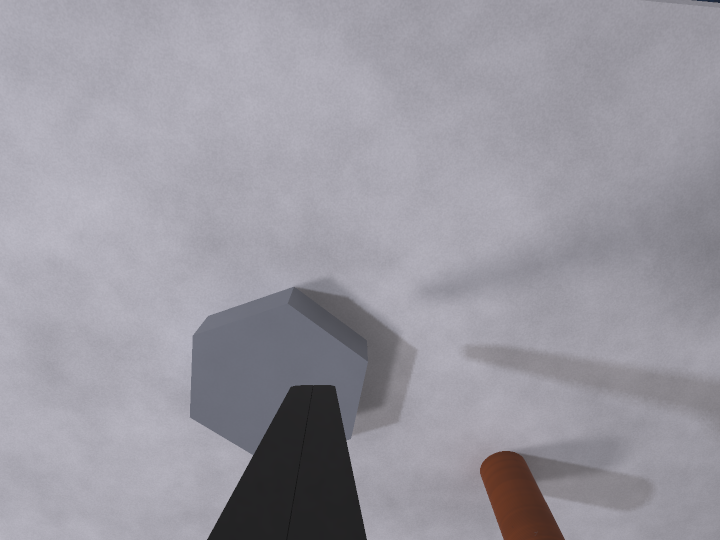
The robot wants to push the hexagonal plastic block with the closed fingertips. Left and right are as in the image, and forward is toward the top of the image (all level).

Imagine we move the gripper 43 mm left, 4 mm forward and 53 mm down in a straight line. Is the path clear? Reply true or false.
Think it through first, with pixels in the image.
Path of the gripper's tip: [314, 391] to [229, 308]
Height above the table: 48 mm to -4 mm
After 41 mm, a finger hits the hexagonal plastic block at [241, 329].
Answer: false
